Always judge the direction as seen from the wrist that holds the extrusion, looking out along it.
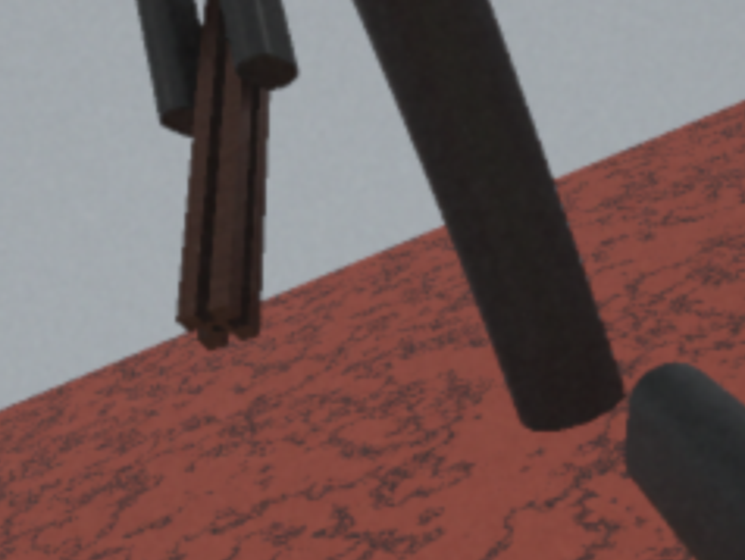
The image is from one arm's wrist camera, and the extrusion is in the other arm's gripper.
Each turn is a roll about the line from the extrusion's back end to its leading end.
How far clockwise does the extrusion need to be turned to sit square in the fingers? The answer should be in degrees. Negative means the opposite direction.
11
